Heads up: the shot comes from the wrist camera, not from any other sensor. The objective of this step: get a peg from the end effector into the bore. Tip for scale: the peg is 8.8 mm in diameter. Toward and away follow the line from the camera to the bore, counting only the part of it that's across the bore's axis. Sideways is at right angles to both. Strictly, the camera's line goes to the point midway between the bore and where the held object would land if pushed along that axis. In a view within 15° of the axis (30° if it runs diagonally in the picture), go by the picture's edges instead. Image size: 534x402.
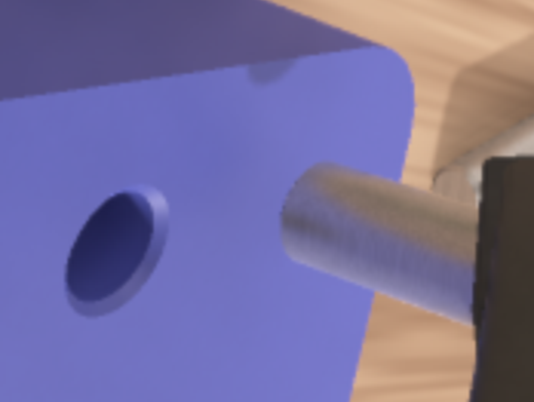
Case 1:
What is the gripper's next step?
Swing the peg's rear end 4° toward the bottom of the picture and 8° to the far side, pivoting on its leading end. Shift the peg 10 mm toward the bottom of the picture and 12 mm to the near side. Then push it straight in.
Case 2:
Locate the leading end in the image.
(310, 209)
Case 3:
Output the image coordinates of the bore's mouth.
(118, 250)
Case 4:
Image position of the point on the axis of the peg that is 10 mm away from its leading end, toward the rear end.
(398, 239)
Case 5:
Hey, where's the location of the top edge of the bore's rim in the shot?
(148, 197)
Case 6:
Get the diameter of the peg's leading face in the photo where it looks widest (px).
89
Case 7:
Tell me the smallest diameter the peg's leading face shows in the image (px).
54
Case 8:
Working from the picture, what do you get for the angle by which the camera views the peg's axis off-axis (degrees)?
50
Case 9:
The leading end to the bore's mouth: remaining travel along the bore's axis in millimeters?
7 mm
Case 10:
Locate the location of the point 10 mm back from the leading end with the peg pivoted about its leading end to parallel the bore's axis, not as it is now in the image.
(402, 252)
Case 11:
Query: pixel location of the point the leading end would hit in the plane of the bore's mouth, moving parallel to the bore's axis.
(254, 182)
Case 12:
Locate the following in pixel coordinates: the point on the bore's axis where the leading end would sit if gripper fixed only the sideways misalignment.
(178, 282)
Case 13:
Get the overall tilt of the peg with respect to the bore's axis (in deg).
9
